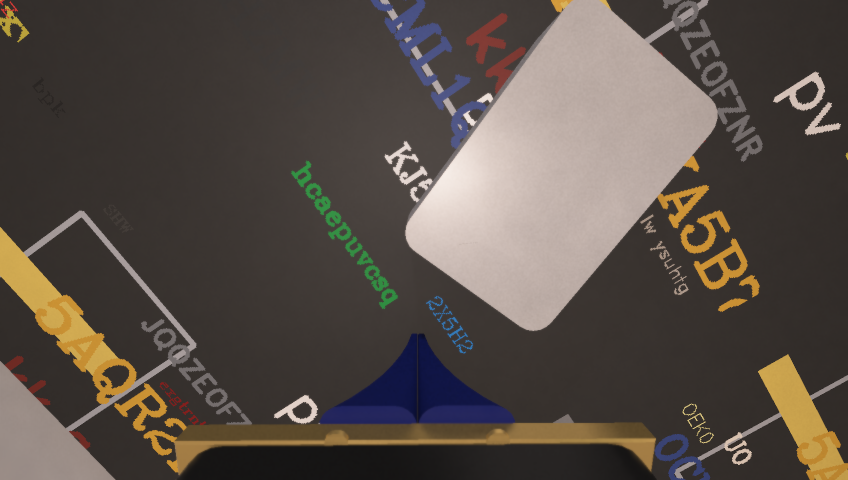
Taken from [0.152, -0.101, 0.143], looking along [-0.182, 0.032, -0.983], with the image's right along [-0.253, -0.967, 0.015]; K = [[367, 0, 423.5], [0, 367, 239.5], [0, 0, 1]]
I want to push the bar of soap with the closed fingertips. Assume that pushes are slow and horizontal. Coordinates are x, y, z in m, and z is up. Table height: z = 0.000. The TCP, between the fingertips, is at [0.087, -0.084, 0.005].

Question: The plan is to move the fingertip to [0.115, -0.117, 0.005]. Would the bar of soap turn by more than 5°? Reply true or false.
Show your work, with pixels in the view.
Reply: The push goes from [417, 340] to [480, 253].
In the view, it goes mostly up.
The center of mass is at [543, 176]. Projected to the push's height, it's at [535, 176].
The push's line passes through the center of mass.
Pushing up, through the center of mass, slides it with almost no turn.
Answer: false
